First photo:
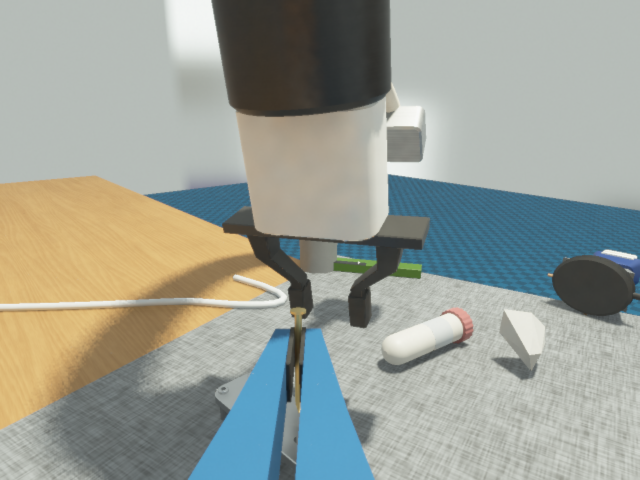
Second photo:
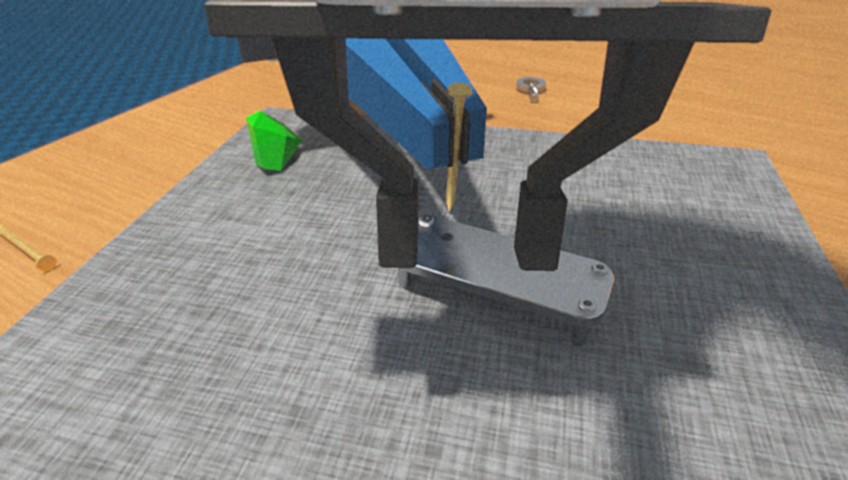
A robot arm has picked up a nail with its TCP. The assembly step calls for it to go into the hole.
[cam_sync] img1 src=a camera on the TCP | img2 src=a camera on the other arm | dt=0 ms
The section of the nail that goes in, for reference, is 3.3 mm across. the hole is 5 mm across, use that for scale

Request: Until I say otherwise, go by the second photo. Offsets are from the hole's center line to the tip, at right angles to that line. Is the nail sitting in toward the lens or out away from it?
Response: in
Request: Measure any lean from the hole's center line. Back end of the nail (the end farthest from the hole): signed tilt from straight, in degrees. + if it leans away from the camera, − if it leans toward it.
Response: -7°
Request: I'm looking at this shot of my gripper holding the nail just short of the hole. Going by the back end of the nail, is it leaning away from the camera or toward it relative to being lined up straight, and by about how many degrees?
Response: Toward the camera, 7°
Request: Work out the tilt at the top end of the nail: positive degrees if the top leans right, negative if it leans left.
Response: +3°
